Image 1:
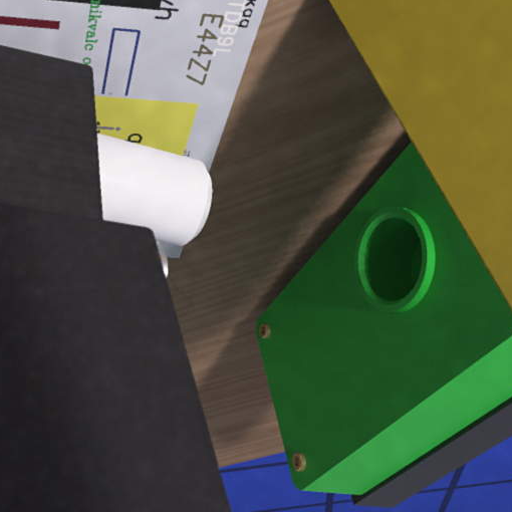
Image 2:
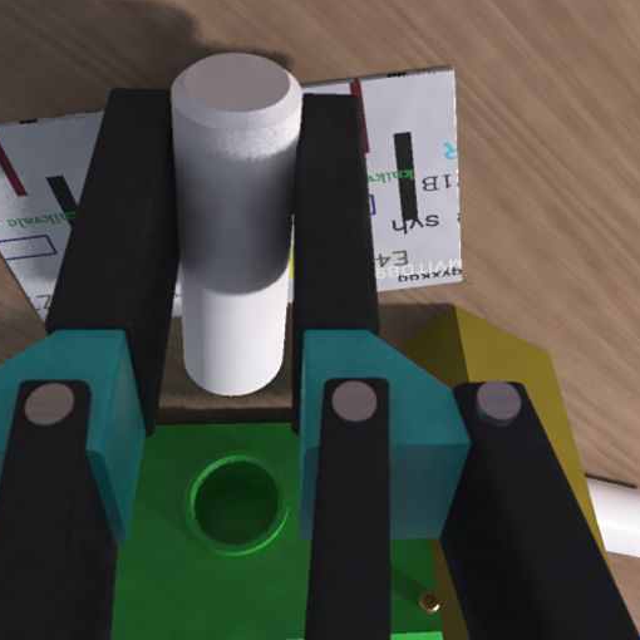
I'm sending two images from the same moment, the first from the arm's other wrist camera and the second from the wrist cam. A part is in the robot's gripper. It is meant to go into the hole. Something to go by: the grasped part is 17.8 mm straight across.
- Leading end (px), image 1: [195, 204]
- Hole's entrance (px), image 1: [388, 257]
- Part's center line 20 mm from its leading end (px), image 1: [104, 181]
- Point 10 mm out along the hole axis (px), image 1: [348, 250]
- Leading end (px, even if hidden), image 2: [233, 359]
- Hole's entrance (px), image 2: [236, 498]
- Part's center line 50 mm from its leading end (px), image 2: [236, 147]
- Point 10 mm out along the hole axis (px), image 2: [235, 476]
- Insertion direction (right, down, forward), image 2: [-0.09, 0.74, 0.66]
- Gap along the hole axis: 0.045 m
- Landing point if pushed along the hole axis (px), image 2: [238, 477]
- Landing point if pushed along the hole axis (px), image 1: [380, 240]
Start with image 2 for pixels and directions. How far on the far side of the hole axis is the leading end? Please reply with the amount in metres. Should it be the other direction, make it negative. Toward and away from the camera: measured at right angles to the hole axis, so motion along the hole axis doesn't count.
+0.005
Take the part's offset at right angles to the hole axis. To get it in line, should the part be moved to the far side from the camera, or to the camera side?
To the camera side, 5 mm.
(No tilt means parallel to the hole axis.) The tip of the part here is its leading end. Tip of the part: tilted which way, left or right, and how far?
2° to the left
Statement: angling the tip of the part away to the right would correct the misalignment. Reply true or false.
true
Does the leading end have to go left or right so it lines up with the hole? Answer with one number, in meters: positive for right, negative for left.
-0.001
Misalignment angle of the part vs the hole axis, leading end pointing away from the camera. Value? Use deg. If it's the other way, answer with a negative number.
-2
